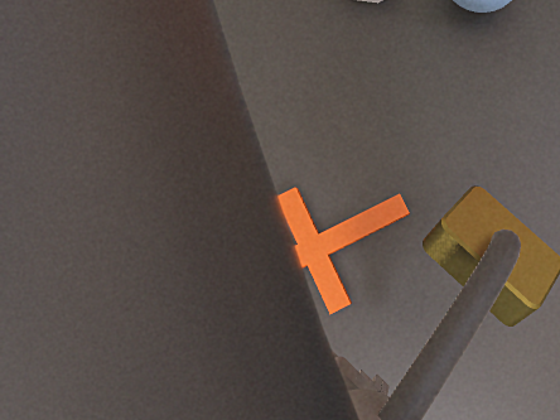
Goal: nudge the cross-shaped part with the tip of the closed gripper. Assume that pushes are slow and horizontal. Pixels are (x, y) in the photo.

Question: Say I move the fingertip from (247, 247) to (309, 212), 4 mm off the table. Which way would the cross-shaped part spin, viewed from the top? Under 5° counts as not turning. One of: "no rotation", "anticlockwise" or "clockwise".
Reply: clockwise
